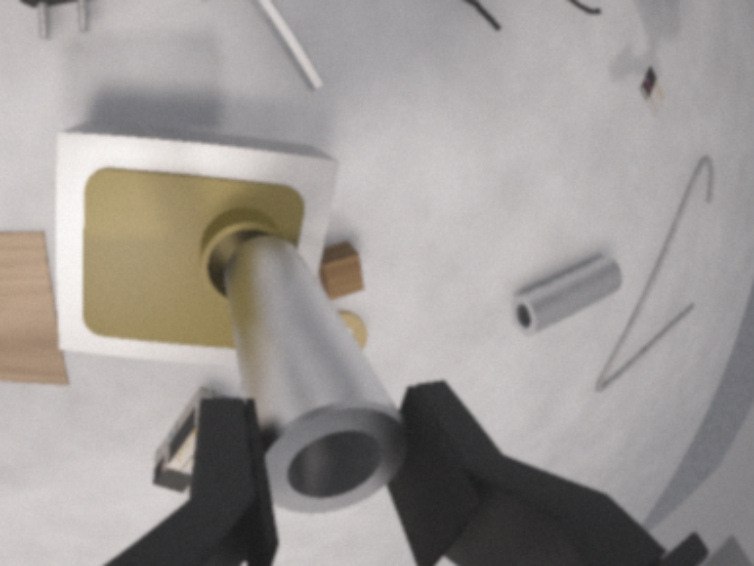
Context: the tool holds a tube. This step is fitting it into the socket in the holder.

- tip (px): [265, 274]
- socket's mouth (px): [247, 266]
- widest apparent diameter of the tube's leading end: 81 px
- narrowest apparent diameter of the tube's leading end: 74 px
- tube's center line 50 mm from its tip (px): [292, 345]
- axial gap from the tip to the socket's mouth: 5.6 mm
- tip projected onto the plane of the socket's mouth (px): [262, 268]
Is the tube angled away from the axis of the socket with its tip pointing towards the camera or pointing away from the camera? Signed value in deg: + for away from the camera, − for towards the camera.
3
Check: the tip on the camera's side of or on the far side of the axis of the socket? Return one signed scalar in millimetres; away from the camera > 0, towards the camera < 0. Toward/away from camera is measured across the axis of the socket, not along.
2.6
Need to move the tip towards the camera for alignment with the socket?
yes
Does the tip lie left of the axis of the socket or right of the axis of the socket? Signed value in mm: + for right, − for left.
5.2
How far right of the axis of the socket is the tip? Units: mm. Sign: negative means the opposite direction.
5.2
